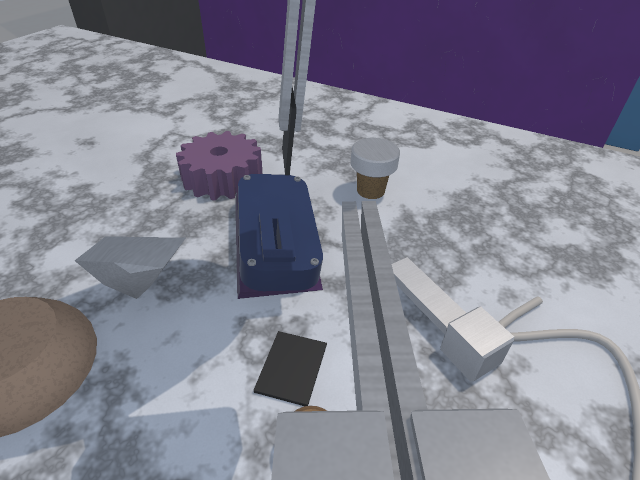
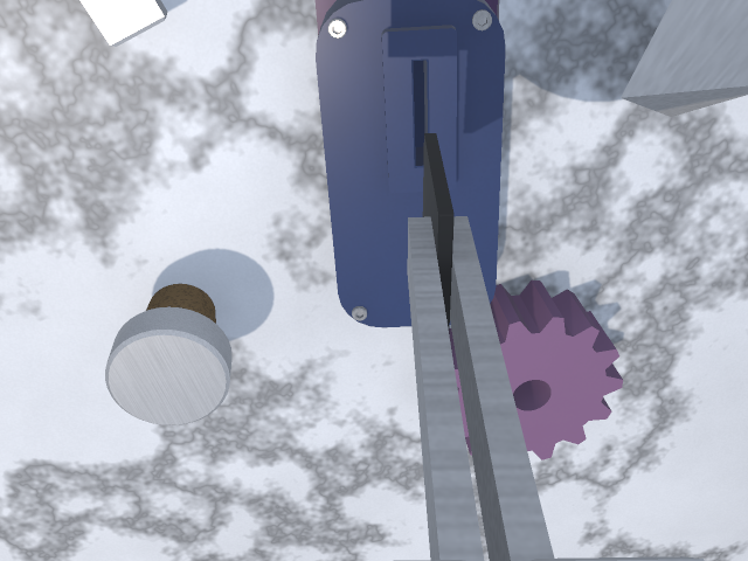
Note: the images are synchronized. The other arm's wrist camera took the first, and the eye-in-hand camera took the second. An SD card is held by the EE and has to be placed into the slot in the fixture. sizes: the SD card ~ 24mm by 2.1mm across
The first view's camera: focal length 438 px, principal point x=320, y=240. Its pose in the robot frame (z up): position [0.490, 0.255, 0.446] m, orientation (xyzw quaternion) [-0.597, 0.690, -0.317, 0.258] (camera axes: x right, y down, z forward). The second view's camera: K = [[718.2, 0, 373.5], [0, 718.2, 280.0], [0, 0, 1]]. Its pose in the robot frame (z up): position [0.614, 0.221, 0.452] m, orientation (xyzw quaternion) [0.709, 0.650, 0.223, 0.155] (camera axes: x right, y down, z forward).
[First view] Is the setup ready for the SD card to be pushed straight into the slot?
Not yet. Move the SD card 1.0 mm to the left and 0.7 mm nearer to the camera. Then slide it straight in.
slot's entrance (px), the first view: x=276, y=232
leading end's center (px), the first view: x=285, y=161
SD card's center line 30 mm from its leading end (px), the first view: x=291, y=100
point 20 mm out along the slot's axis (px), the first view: x=279, y=202
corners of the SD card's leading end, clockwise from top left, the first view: x=282, y=148, x=286, y=148, x=289, y=175, x=285, y=175
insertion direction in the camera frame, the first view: [-0.13, 0.75, 0.65]
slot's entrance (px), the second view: x=421, y=115
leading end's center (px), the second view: x=428, y=196
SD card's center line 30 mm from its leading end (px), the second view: x=442, y=283
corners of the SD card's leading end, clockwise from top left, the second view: x=424, y=132, x=436, y=132, x=433, y=254, x=421, y=255
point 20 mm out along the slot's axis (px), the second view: x=426, y=146
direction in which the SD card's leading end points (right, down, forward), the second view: [0.00, -0.52, 0.85]
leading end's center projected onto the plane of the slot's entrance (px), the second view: x=416, y=118
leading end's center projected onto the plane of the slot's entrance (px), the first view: x=278, y=231

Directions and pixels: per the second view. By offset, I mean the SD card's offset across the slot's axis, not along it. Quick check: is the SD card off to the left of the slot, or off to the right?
It's off to the left.

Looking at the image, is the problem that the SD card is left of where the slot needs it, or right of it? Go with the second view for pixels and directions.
It's left of it.
